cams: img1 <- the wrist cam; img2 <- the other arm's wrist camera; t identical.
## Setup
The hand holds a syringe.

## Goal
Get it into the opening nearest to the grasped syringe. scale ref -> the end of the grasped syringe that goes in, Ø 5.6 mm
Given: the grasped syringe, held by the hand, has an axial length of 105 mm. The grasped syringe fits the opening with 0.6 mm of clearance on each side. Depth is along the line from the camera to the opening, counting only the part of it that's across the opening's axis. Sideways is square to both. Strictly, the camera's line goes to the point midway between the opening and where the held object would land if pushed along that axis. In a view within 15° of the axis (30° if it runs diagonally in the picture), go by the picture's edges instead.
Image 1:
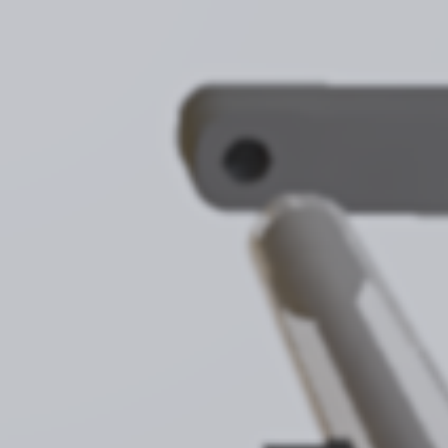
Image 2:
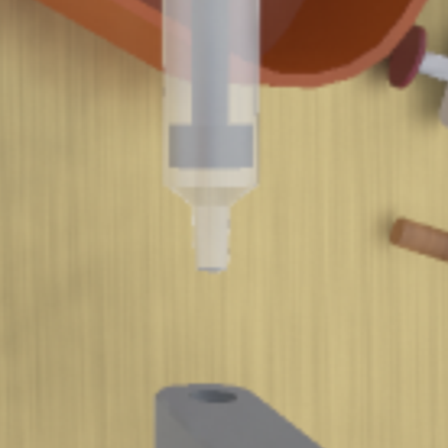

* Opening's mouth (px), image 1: [247, 161]
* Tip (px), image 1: [284, 212]
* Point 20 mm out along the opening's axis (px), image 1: [275, 208]
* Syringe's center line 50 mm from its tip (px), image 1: [371, 384]
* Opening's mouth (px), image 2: [213, 396]
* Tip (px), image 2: [211, 269]
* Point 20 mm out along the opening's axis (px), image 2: [214, 259]
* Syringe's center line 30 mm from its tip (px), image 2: [210, 59]
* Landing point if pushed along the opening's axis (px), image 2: [210, 399]
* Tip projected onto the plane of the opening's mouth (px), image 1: [257, 167]
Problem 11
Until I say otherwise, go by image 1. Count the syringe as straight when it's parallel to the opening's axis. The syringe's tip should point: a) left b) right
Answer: a
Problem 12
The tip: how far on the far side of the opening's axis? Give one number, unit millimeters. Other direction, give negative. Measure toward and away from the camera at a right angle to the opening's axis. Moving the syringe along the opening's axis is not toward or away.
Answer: 1.5
